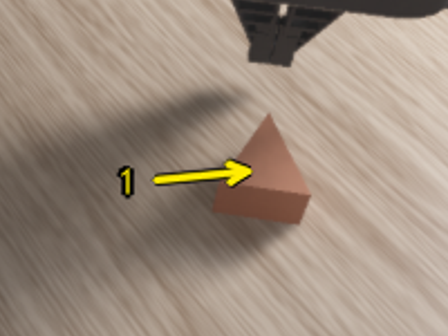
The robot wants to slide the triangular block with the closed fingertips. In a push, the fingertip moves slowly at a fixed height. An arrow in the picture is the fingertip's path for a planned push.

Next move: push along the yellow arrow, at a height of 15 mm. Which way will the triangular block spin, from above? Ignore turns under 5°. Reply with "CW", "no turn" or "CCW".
CCW
